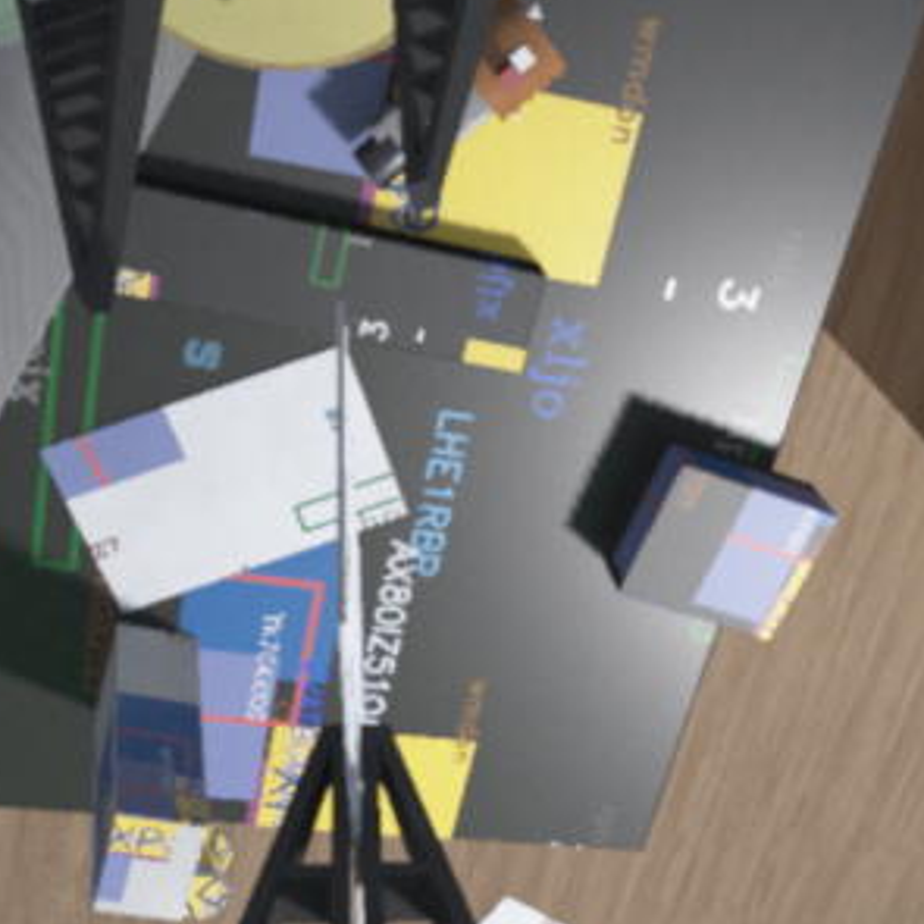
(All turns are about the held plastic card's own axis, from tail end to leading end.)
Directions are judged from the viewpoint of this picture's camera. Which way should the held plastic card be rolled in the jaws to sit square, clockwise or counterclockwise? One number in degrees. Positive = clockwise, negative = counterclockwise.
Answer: 3
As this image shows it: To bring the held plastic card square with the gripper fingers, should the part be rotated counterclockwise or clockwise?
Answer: Clockwise
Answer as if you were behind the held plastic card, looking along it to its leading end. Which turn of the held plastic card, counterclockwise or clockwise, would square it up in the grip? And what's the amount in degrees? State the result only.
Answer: Clockwise, 3°
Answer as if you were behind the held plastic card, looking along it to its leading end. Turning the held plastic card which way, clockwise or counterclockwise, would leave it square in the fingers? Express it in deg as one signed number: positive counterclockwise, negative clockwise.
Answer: -3
